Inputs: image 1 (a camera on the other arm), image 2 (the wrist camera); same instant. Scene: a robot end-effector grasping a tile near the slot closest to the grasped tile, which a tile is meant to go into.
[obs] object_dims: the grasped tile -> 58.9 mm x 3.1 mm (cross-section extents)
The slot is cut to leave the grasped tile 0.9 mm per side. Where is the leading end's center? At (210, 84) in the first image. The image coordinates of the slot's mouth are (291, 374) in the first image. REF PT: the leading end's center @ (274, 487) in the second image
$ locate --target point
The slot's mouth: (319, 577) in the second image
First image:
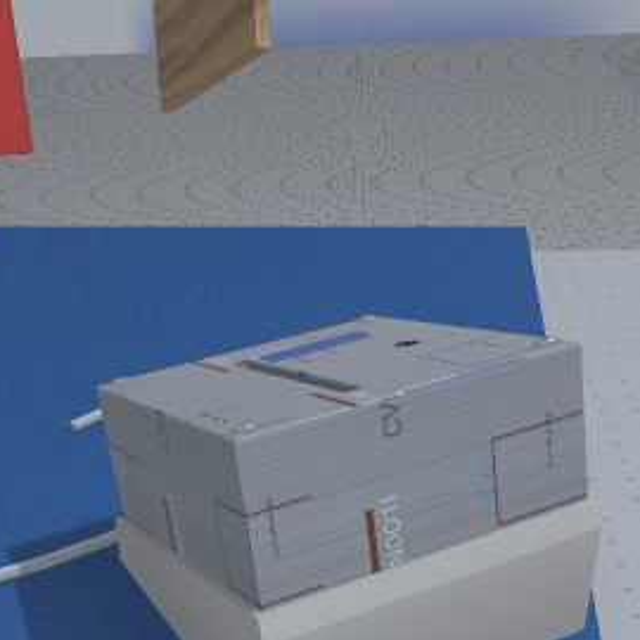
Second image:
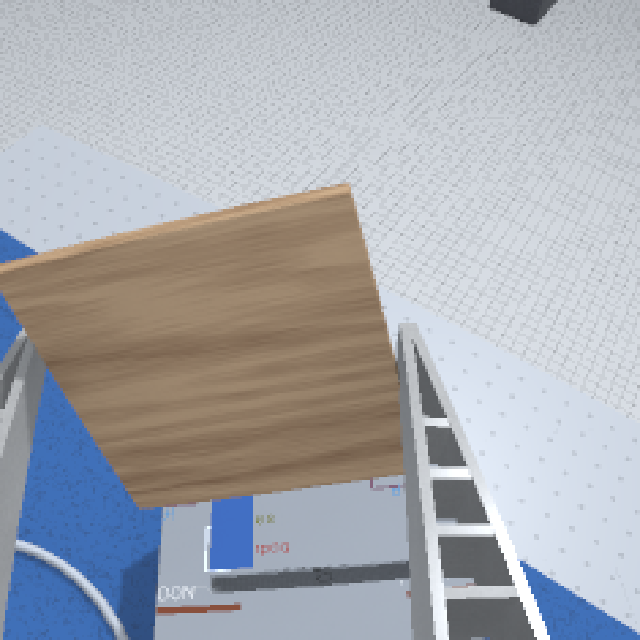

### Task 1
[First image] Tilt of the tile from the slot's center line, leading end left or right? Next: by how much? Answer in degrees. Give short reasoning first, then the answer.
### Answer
Leading end at (210, 84)
10 mm back along its center line: (207, 36)
If it were straight, that would be at (202, 35)
The difference has a component of 4.0 px right
At about 4.49 px/mm, that's 4.0 / 4.49 = 0.9 mm
Its rear end leans asin(0.9 / 10) = 5° that way, so its leading end points left
Answer: 5 degrees left
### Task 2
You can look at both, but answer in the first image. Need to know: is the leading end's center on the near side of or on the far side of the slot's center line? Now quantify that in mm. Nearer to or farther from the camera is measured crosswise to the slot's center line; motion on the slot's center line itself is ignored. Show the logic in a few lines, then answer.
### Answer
The first image: leading end at (210, 84), slot at (291, 374)
The second image: leading end at (274, 487), slot at (319, 577)
Let g be the gap along the axis, d the offset away from the first image's camera, and s the offset to the right in the first image
s ≈ -8.7 mm
In the first image it looks 66.7 mm out along the axis: 0.98 g + 0.2 d = 66.7
In the second image it looks -3.0 mm across the axis (right is positive): -0.77 d + 0.64 s = -3.0
Solving: g = 68.7 mm, d = -3.3 mm
Answer: 3.3 mm to the near side
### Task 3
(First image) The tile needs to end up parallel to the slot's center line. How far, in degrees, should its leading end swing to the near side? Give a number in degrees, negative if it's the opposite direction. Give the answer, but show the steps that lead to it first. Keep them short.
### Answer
If it were straight, the tile would be seen about 93° from end-on
It's seen about 102° from end-on
Its rear end leans 102 - 93 = 9° to the far side, so its leading end points to the near side
Answer: -9
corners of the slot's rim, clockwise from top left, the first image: (231, 364), (247, 359), (363, 387), (344, 392)
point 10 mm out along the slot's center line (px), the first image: (285, 334)
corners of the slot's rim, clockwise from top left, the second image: (212, 576), (427, 559), (429, 575), (212, 592)
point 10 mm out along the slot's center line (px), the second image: (314, 562)
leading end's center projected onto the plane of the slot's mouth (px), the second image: (317, 608)
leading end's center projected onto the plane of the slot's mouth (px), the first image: (257, 382)
